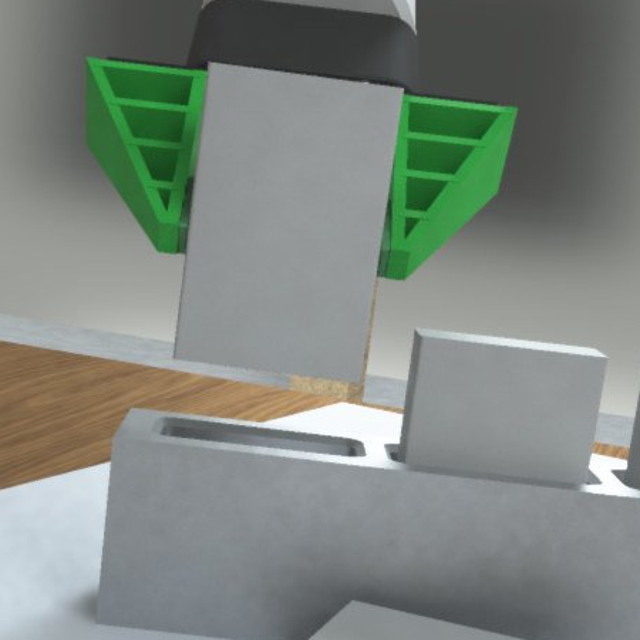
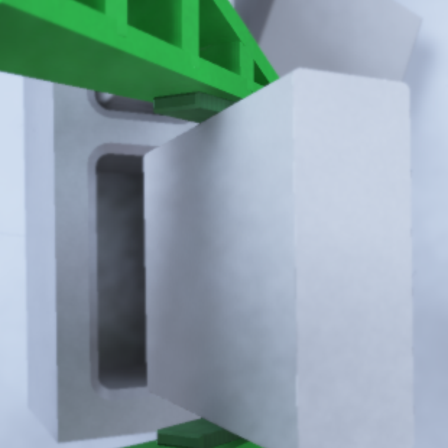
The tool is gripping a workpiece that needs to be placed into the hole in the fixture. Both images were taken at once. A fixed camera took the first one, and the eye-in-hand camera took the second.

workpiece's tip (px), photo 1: x=267, y=366
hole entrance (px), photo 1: x=259, y=436
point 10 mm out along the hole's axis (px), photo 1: x=263, y=398
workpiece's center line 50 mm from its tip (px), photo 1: x=293, y=166
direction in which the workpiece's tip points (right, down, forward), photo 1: [-0.13, 0.97, 0.19]
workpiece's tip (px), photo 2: x=186, y=272
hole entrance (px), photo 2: x=147, y=271
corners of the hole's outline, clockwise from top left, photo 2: x=97, y=151, x=191, y=157, x=194, y=384, x=100, y=392
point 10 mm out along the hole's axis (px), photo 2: x=159, y=272
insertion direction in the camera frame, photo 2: [-0.53, -0.02, 0.85]
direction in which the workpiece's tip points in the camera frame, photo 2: [-0.52, 0.00, 0.85]
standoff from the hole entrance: 18.8 mm
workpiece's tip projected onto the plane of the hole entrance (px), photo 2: x=161, y=272
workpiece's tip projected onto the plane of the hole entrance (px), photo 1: x=258, y=438

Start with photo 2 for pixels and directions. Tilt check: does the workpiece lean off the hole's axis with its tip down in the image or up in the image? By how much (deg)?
down, 1.0°

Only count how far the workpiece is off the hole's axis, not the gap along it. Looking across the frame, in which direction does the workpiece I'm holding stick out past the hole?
To the right.

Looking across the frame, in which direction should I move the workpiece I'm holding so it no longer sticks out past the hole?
To the left.

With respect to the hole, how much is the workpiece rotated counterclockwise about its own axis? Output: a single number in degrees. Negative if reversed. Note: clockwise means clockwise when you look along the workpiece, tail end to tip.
0.0
